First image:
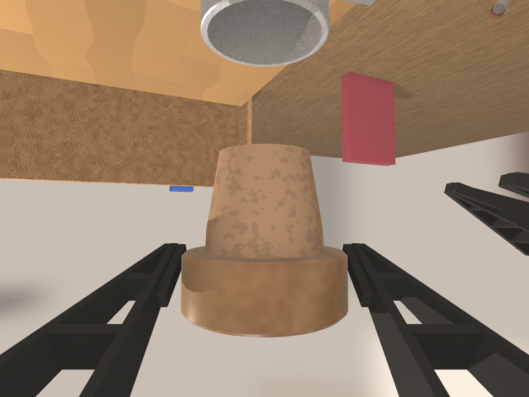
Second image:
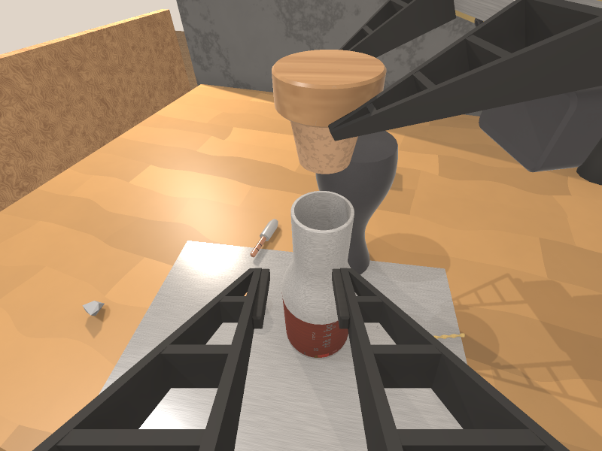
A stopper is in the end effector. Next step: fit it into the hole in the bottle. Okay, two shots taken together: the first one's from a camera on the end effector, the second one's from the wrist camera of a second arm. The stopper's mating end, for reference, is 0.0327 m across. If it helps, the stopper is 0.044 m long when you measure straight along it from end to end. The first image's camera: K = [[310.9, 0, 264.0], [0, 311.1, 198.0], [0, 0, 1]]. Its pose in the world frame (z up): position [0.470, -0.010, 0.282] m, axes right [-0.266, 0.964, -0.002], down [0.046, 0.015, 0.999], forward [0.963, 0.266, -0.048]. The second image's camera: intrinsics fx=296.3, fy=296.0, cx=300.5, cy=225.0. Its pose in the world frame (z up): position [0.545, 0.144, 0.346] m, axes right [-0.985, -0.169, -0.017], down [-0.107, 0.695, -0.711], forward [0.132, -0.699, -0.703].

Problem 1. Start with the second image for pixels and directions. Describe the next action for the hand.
It's lined up and straight, so push it straight in.
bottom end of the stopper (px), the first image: (264, 153)
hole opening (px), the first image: (264, 37)
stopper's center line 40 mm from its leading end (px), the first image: (264, 293)
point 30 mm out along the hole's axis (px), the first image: (264, 138)
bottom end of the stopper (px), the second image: (324, 159)
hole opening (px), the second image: (322, 210)
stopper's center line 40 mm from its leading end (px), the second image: (328, 74)
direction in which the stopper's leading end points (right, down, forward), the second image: [0.02, 0.71, 0.70]
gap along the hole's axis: 34.4 mm
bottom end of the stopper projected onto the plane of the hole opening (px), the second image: (322, 210)
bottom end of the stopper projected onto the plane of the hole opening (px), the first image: (264, 37)
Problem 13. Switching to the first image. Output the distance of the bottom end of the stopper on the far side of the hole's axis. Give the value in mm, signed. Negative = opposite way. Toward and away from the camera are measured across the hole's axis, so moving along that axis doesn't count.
0.2
